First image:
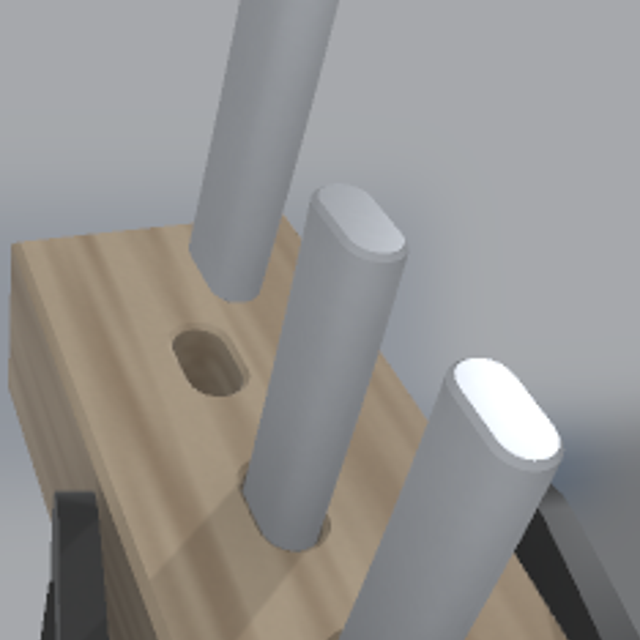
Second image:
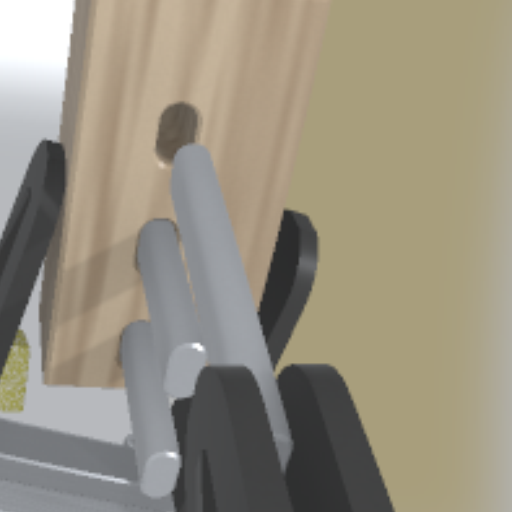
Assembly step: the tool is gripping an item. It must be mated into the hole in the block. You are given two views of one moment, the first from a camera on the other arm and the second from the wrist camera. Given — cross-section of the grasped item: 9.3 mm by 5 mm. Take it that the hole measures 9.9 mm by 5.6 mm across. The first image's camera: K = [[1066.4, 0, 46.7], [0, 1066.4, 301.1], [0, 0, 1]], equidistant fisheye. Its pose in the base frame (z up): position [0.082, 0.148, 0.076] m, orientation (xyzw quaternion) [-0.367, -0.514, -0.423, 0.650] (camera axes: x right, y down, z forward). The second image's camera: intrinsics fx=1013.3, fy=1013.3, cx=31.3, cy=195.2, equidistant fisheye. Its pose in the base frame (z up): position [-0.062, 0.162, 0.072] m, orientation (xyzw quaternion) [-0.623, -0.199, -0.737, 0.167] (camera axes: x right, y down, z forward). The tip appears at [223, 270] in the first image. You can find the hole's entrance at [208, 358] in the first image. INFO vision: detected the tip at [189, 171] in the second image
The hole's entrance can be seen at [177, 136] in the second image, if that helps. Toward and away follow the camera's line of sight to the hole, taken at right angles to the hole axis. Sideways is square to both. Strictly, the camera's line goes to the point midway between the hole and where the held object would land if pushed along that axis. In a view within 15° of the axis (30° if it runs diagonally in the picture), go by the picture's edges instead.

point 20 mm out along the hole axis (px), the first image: [238, 184]
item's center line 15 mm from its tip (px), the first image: [256, 137]
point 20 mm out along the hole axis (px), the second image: [200, 208]
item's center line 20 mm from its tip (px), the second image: [214, 267]
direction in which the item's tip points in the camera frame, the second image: [-0.03, -0.59, 0.81]
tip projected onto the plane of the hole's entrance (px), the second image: [177, 135]
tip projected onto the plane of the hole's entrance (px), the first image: [208, 357]
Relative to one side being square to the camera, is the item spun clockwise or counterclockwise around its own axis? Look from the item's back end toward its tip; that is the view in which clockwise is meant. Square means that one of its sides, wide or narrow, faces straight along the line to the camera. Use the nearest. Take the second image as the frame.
clockwise
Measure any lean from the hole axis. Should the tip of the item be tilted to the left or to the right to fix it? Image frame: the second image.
The tip should be tilted to the left.
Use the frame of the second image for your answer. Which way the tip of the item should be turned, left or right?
It should be turned to the left.
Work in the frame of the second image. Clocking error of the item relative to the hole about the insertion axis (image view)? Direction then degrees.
CCW 3 deg
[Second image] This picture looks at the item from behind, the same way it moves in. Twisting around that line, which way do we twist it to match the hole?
Clockwise.
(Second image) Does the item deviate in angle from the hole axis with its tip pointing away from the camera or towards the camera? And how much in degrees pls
6° towards
